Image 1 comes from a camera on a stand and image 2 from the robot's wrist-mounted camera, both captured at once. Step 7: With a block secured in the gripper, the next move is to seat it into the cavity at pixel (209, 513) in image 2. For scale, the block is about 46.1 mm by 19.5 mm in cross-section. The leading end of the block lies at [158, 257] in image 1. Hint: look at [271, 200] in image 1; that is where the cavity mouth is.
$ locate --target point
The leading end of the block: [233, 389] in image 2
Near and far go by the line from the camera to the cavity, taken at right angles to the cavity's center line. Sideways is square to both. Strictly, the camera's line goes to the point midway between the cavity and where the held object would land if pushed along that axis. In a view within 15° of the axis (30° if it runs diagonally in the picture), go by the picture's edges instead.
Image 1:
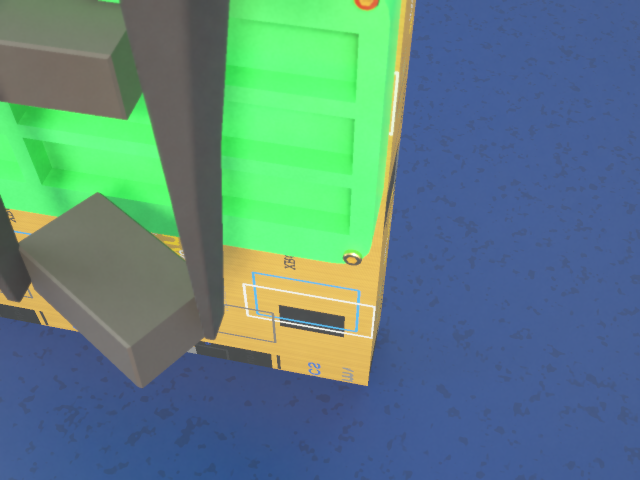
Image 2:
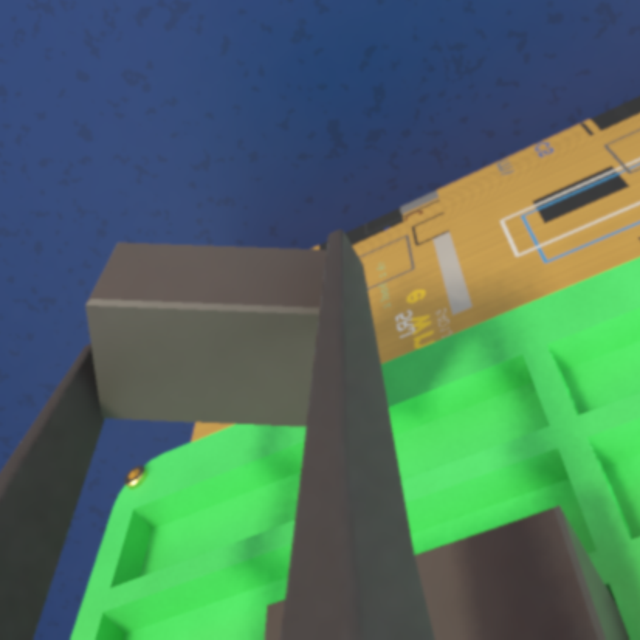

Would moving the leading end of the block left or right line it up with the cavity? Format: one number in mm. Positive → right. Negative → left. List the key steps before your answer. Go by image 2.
Leading end at [233, 389], cavity at [209, 513]
Gap along the axis ≈ 29.1 mm
Pushed straight in, it lands at [305, 486]
Its miss has a component of 92.5 px right
Scale that way ≈ 4.9 px/mm
Offset = 92.5 / 4.9 = 18.9 mm
Answer: -18.9

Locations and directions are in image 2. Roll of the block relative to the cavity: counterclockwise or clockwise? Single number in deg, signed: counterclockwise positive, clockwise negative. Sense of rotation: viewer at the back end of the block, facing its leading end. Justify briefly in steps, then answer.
Across its leading end, its midline runs from [120, 384] to [347, 394]
Matched to the cavity, that would run from [120, 385] to [347, 392]
So it's rolled about 1° clockwise
Answer: -1

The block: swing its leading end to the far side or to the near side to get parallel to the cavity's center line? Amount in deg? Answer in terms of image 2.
19° to the near side

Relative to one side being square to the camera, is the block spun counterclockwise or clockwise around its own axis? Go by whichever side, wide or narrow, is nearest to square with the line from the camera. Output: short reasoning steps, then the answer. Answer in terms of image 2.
Across its leading end, its midline runs from [120, 384] to [347, 394]
Square to the camera, that would run from [117, 396] to [345, 381]
So it's rolled about 9° clockwise
Answer: clockwise

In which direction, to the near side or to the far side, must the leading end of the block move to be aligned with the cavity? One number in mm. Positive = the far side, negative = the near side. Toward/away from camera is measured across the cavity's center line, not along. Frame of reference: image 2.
15.7

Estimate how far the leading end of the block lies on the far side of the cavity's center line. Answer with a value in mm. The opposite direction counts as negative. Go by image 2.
-15.7

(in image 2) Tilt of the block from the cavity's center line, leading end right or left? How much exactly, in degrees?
23° left
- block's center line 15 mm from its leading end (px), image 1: [114, 289]
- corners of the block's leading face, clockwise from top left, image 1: [101, 193], [211, 281], [217, 322], [113, 235]
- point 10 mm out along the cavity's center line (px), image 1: [263, 225]
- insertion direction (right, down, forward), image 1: [0.21, -0.76, 0.62]
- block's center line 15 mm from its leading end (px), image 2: [230, 327]
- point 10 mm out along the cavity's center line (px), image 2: [184, 483]
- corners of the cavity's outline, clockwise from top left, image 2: [133, 508], [304, 441], [300, 518], [109, 588]
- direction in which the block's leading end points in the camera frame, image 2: [-0.01, 0.89, 0.45]
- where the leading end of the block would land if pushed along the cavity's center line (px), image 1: [191, 181]

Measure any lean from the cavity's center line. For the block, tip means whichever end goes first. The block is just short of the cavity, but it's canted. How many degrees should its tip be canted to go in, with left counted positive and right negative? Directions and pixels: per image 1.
+29°

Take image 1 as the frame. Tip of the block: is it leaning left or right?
Right.
